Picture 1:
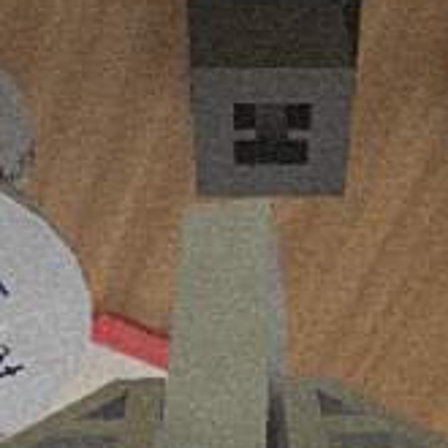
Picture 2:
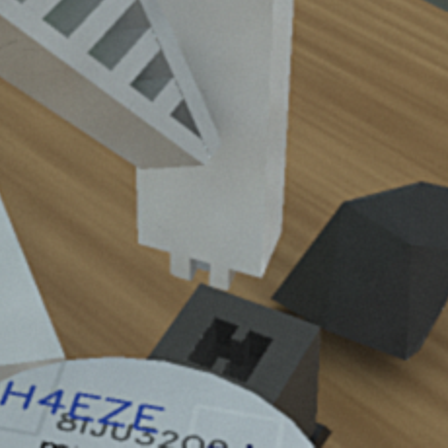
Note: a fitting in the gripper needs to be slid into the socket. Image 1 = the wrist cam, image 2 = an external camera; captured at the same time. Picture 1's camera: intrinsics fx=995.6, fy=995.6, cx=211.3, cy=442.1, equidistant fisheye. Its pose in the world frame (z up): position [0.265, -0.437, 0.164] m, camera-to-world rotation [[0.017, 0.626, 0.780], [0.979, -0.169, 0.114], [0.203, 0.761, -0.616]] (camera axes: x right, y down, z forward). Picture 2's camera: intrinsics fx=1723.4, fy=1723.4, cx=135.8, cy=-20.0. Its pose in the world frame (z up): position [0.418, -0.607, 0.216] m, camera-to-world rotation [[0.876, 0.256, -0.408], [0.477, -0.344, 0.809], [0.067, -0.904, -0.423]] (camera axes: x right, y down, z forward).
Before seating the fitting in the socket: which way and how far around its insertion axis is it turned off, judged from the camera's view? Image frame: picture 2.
counterclockwise 7°

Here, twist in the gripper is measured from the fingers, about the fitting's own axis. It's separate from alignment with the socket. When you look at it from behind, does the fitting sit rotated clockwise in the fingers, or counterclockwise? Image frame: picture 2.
counterclockwise

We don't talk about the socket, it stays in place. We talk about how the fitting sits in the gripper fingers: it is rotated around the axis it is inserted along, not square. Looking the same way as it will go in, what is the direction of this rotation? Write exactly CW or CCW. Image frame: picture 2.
CCW

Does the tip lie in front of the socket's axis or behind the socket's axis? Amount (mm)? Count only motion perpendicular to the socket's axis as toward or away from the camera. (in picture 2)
3.8 mm in front

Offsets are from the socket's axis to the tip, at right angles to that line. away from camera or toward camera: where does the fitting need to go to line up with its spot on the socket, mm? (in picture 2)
away from camera, 3.8 mm

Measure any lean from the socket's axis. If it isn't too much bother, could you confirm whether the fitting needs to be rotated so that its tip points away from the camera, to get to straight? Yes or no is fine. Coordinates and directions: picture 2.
No
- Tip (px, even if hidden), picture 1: [240, 230]
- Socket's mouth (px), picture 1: [272, 134]
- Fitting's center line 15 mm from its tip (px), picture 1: [235, 324]
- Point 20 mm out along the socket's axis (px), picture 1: [280, 228]
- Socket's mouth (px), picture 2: [230, 348]
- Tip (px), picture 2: [209, 264]
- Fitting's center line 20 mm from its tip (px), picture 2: [211, 165]
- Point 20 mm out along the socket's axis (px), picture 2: [230, 253]
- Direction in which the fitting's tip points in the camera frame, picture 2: [0.02, 0.77, 0.63]
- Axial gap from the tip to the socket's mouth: 21.5 mm
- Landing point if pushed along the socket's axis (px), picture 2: [210, 367]
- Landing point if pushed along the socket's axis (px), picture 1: [236, 128]

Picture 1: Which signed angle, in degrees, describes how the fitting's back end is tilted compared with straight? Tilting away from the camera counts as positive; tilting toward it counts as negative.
+2°

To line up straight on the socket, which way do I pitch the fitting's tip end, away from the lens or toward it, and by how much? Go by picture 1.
Away from the lens, 2°
